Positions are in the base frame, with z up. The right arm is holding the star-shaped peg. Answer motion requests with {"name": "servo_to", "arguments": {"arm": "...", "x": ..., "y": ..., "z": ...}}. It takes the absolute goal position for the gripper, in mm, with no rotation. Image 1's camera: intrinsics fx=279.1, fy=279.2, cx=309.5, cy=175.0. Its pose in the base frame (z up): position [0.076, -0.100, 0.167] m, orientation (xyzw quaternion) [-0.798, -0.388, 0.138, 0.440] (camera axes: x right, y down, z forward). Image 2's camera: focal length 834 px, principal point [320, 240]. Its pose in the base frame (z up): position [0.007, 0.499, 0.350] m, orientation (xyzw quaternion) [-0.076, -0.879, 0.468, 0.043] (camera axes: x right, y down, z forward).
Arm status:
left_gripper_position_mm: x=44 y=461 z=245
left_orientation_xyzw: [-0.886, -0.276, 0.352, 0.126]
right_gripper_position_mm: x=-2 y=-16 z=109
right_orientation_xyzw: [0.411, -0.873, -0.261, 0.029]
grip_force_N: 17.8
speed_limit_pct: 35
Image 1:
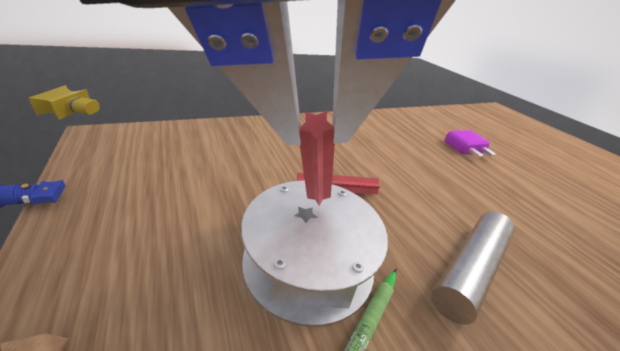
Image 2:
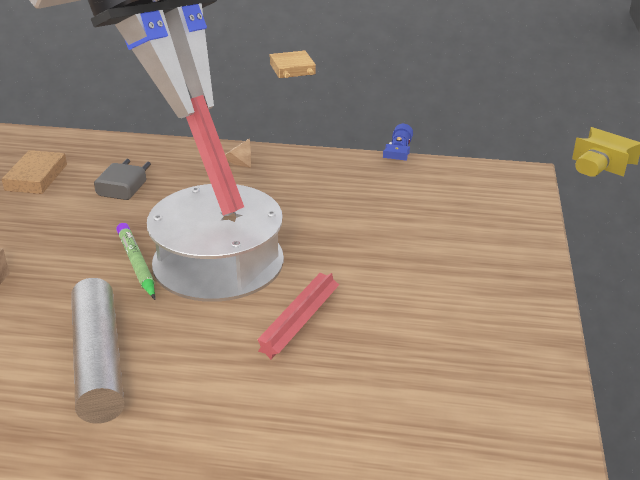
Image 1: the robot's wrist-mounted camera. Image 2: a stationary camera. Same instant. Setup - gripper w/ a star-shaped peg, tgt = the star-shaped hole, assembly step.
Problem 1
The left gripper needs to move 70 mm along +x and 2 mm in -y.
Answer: {"name": "servo_to", "arguments": {"arm": "left", "x": 114, "y": 459, "z": 245}}
